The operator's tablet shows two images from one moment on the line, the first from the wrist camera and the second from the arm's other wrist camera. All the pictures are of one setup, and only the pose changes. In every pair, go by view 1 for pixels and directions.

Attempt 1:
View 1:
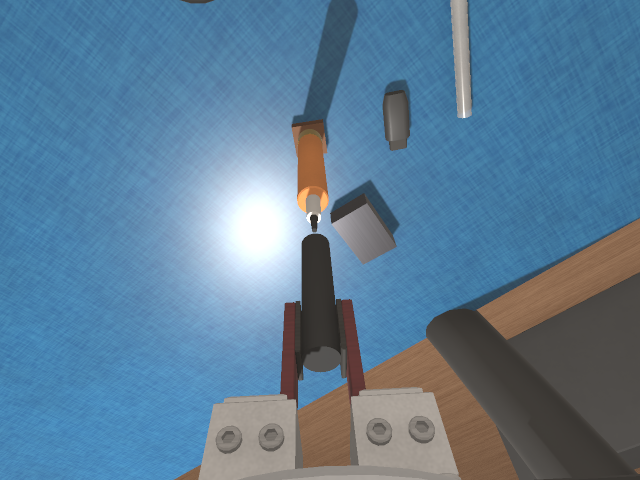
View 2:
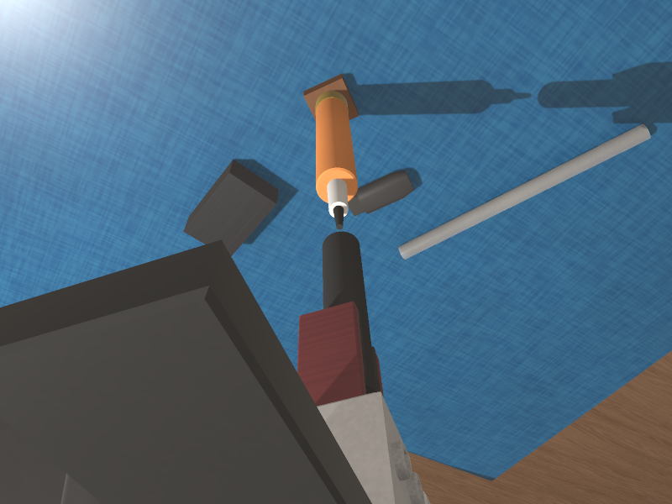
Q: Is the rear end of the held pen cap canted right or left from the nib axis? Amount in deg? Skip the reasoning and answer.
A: 0°

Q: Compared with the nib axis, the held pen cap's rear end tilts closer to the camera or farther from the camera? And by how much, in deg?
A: 0°

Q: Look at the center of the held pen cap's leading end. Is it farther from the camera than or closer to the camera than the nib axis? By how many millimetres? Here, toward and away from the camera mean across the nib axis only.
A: 0.0 mm
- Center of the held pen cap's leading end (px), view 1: (315, 244)
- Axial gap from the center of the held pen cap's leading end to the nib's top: 9.8 mm

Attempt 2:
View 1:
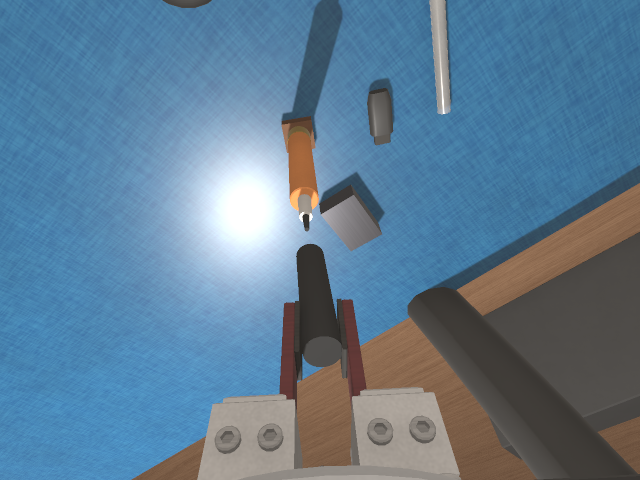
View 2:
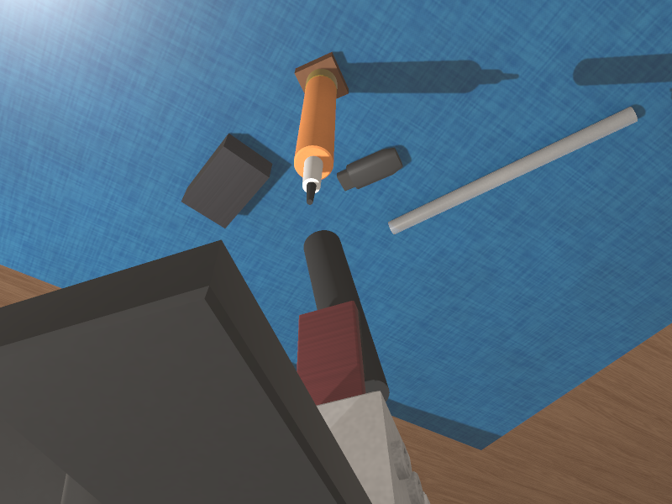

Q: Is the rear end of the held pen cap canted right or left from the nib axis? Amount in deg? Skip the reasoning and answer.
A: 1° right

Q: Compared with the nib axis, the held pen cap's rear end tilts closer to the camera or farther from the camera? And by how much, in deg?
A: 11° closer

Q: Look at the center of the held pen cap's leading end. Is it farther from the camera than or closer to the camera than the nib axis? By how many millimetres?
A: 4.9 mm closer
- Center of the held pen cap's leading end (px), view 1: (309, 255)
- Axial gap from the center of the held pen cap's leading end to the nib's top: 23.6 mm

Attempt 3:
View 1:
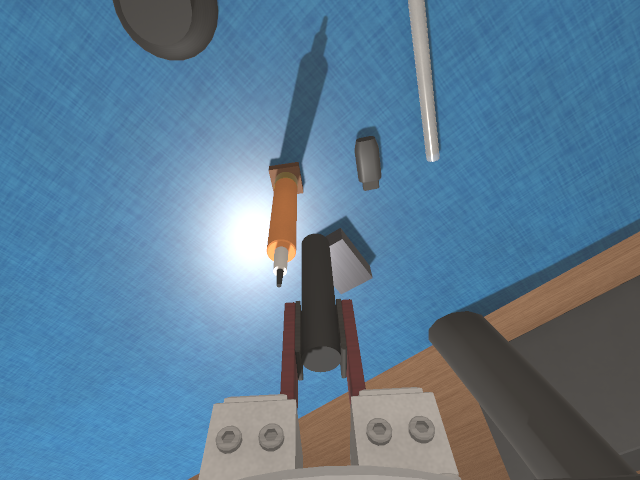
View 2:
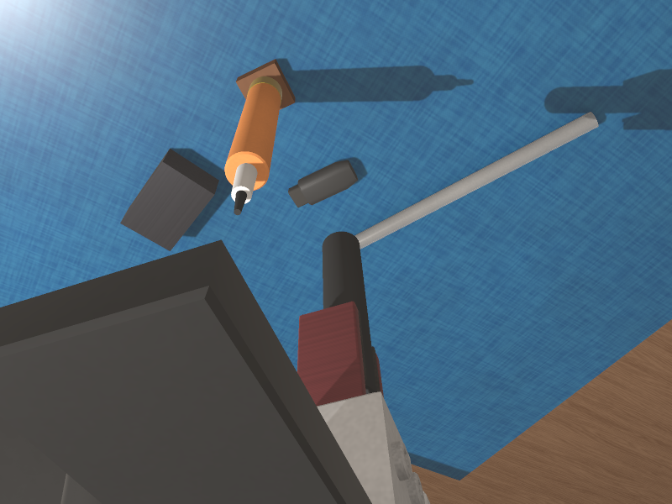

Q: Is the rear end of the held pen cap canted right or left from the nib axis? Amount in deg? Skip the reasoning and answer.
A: 0°

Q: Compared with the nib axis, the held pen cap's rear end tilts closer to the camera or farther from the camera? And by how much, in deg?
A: 0°

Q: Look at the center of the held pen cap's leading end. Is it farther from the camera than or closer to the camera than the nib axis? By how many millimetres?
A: 26.1 mm closer
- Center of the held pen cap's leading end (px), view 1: (315, 244)
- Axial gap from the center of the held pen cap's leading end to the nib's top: 6.8 mm

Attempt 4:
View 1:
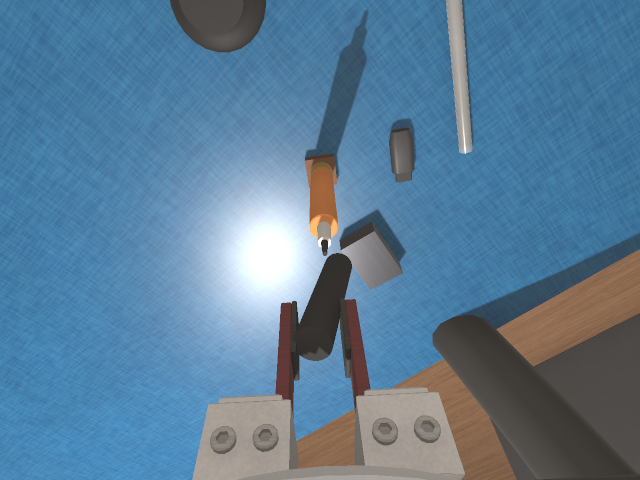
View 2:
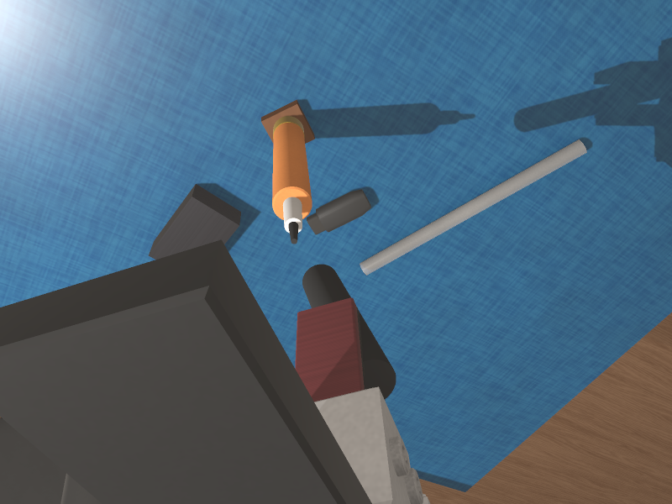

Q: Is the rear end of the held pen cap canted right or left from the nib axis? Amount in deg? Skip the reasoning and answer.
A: 10° left

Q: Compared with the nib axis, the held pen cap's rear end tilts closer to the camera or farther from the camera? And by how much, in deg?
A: 12° closer

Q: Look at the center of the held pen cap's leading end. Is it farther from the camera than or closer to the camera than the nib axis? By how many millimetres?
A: 5.3 mm closer
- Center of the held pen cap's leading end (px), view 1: (338, 265)
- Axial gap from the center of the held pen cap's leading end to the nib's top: 17.5 mm

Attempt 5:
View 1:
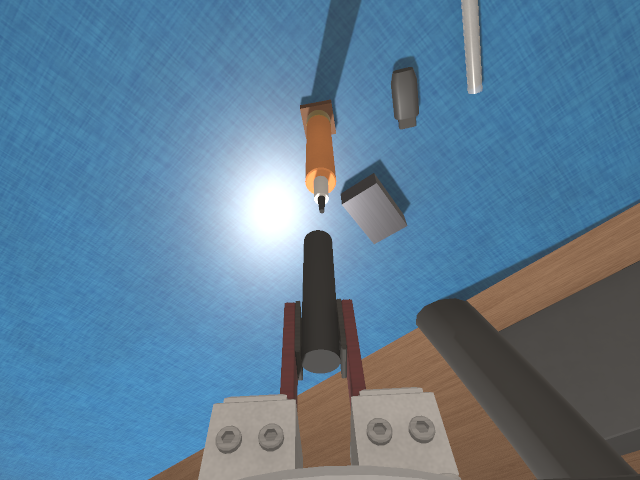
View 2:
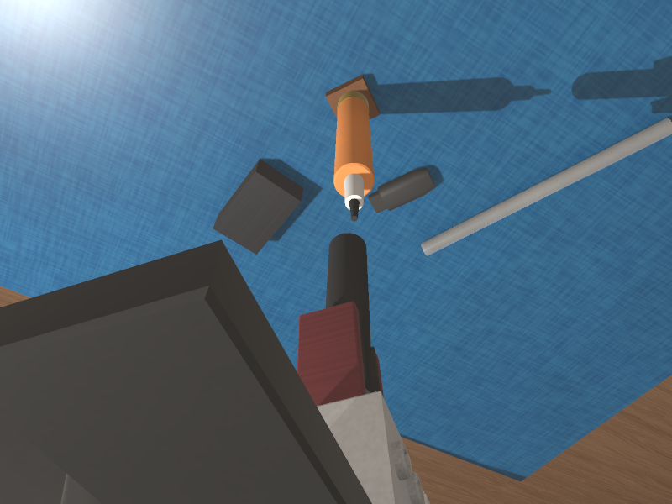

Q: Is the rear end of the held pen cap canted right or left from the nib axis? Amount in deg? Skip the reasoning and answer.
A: 0°

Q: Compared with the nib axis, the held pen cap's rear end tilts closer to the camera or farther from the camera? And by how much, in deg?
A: 0°

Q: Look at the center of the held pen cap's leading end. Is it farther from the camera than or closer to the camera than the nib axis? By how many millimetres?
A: 1.5 mm farther
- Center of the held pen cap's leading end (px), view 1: (318, 241)
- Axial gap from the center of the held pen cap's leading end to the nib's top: 17.7 mm

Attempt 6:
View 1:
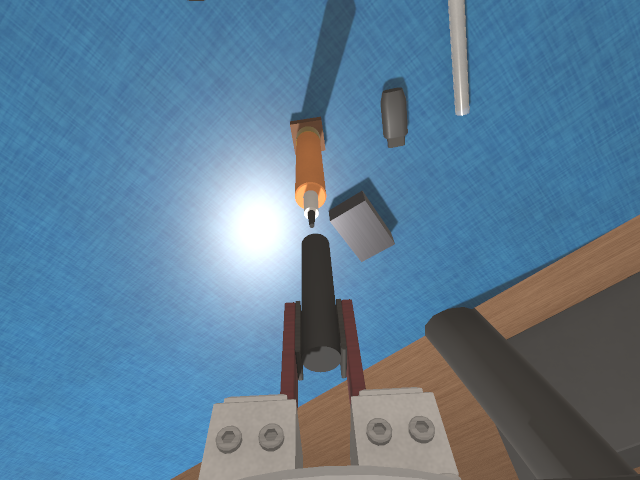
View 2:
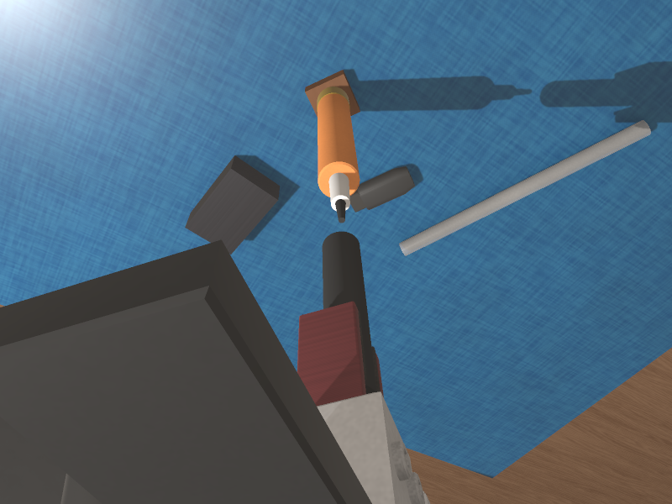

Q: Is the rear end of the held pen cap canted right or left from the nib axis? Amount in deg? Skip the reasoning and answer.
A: 0°

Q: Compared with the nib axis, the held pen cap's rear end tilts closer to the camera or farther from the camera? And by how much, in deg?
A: 0°

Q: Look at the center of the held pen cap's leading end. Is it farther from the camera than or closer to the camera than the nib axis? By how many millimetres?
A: 1.0 mm farther
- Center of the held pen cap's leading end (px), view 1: (315, 244)
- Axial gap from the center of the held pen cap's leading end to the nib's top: 11.6 mm
